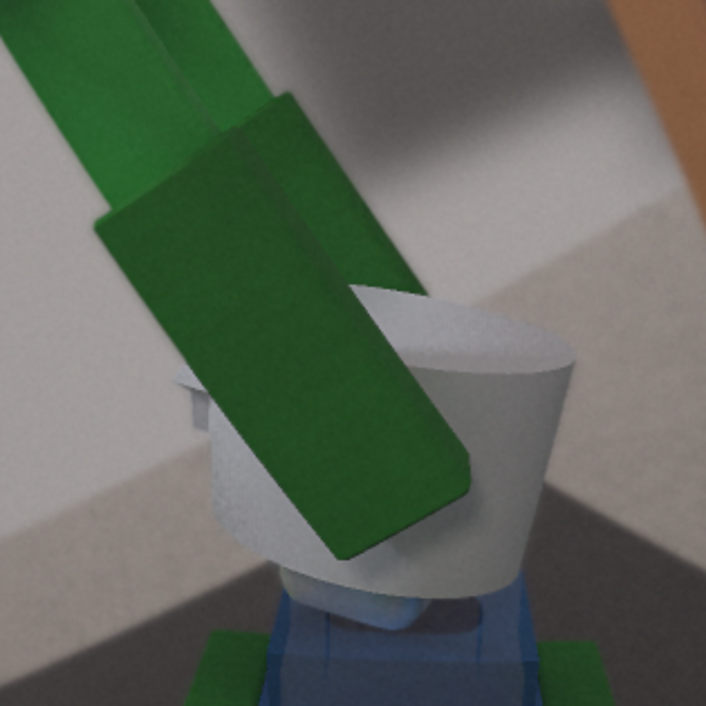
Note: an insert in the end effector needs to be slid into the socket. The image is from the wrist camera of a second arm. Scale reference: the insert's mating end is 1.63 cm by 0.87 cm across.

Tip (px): [354, 599]
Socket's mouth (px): [404, 610]
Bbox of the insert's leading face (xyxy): [287, 572, 421, 629]
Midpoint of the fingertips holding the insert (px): [409, 432]
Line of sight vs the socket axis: 58.0°
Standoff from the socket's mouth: 1.5 mm
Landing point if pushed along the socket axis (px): [354, 611]
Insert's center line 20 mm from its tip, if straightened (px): [356, 431]

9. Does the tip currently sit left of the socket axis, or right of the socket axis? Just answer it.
Left

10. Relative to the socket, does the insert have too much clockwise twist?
Yes.

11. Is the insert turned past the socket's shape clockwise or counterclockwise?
clockwise

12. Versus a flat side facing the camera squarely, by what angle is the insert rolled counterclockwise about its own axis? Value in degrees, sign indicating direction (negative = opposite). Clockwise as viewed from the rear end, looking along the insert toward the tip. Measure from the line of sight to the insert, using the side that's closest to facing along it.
-19.7

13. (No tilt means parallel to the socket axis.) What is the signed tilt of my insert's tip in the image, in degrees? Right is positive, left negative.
-5.0°

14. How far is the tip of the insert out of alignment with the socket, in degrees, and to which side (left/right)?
5.0 degrees, left

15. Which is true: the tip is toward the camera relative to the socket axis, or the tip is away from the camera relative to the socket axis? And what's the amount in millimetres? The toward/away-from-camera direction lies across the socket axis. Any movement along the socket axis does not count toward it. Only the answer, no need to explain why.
0.3 mm toward

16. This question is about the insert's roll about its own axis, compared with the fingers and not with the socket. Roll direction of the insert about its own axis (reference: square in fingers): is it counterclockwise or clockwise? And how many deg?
19.7° clockwise
